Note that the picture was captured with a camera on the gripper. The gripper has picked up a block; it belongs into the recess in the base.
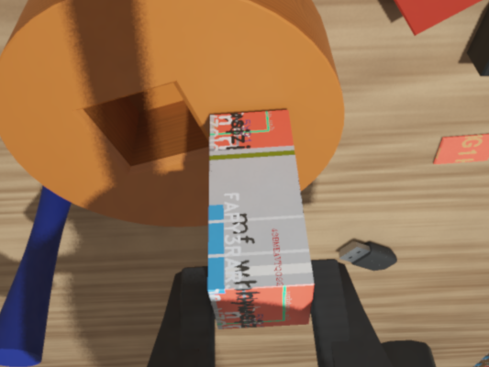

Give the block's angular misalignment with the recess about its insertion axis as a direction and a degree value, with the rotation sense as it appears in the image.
clockwise 15.4 deg
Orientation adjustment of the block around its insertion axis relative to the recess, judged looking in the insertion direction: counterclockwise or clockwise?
counterclockwise
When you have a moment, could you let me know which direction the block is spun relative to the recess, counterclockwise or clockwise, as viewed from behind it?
Clockwise
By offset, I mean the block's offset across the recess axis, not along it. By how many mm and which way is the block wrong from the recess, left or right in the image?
29.8 mm right
